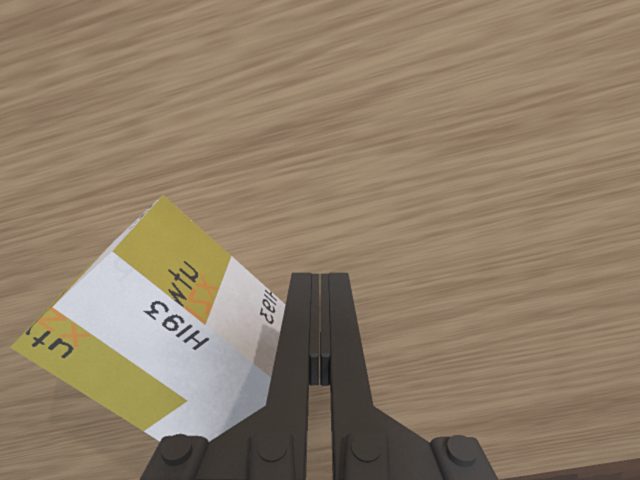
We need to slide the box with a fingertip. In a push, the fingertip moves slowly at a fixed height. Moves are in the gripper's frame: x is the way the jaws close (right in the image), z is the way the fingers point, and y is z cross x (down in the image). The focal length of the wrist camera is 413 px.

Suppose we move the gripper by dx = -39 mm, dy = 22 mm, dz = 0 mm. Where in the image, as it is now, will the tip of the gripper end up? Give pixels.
(194, 346)

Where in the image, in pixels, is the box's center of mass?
(176, 329)

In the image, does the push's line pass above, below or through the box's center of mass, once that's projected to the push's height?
Through it

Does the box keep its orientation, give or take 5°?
Yes

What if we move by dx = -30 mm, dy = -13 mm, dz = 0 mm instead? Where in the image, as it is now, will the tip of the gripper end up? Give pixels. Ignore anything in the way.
(206, 245)

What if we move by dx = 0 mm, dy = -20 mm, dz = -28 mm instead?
(320, 285)

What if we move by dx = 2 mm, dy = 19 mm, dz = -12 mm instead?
(325, 366)

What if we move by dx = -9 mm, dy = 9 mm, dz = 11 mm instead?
(292, 289)

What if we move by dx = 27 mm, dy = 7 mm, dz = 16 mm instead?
(403, 275)

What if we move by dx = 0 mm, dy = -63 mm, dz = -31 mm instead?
(320, 51)
